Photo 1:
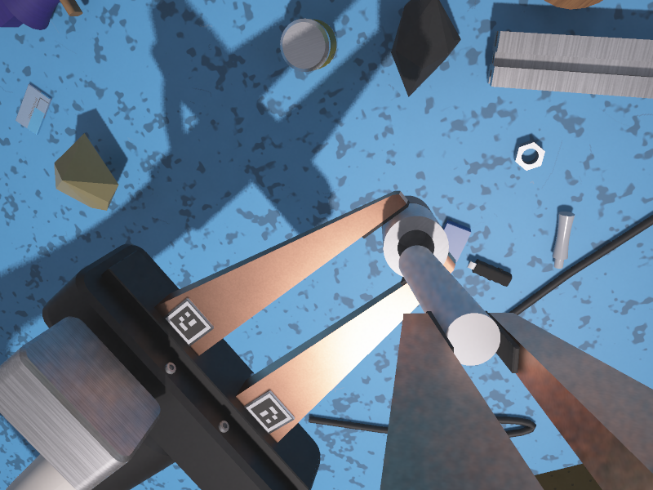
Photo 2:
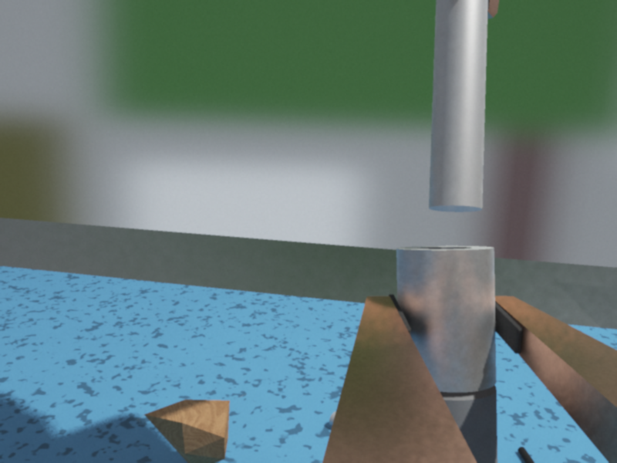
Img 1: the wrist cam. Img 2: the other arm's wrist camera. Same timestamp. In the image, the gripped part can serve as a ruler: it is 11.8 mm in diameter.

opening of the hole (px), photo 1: (415, 247)
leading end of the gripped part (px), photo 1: (416, 263)
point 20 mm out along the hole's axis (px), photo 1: (420, 262)
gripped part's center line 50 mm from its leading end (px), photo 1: (456, 317)
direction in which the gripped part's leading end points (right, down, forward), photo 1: [-0.01, -0.22, 0.98]
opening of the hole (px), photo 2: (444, 247)
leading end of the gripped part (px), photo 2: (455, 208)
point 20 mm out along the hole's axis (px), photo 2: (442, 162)
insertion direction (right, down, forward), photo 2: [0.02, 1.00, 0.00]
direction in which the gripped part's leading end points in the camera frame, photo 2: [-0.05, 1.00, -0.08]
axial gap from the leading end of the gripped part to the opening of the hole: 9.0 mm
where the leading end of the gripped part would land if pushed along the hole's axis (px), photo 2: (455, 248)
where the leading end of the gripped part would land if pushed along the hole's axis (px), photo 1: (414, 256)
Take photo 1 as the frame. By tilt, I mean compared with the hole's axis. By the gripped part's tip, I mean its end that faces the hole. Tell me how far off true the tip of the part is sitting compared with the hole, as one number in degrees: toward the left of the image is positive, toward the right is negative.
6°
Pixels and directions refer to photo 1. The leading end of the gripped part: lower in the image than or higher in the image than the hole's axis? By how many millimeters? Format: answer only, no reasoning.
lower, 3.0 mm
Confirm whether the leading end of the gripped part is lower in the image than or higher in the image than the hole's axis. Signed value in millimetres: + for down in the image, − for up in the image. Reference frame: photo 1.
3.0
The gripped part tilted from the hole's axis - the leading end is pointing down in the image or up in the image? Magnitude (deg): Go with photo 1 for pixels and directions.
0°
